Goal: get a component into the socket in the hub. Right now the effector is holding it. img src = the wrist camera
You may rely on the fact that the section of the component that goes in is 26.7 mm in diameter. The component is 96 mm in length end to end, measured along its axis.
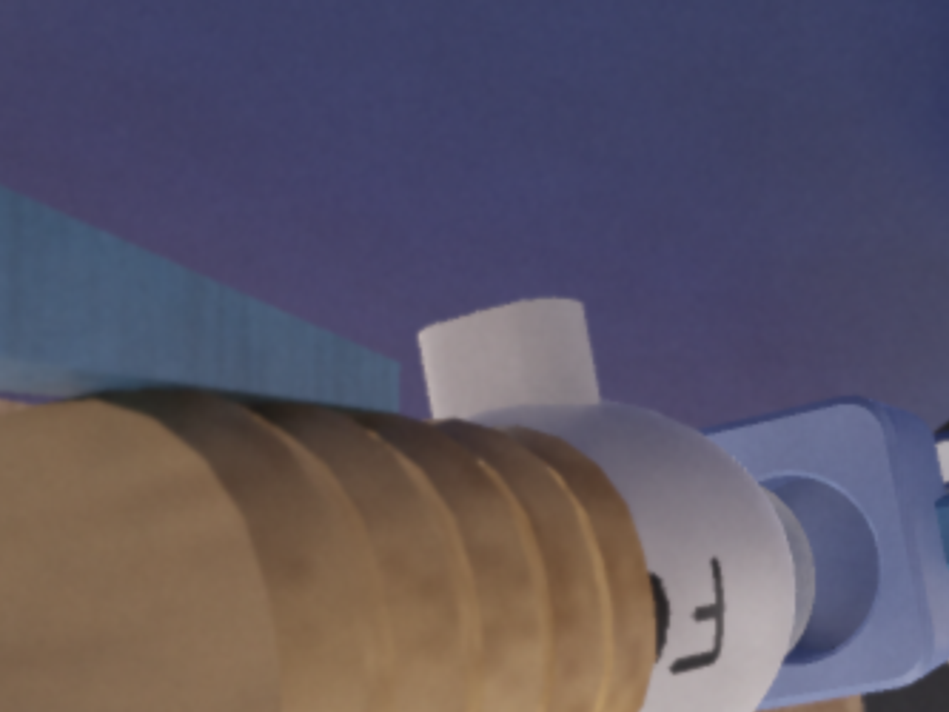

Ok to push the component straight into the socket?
Yes. It's lined up and straight, so push it straight in.
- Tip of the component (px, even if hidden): [717, 578]
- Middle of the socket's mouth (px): [788, 567]
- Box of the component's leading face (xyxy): [626, 478, 813, 678]
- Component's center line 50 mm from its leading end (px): [503, 610]
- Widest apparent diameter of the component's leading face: 200 px
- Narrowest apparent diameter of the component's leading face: 186 px
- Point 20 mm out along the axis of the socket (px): [741, 575]
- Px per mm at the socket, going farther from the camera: 6.4
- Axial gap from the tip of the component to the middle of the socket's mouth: 28 mm
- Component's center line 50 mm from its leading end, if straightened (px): [504, 610]
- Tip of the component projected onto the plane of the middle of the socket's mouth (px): [788, 567]
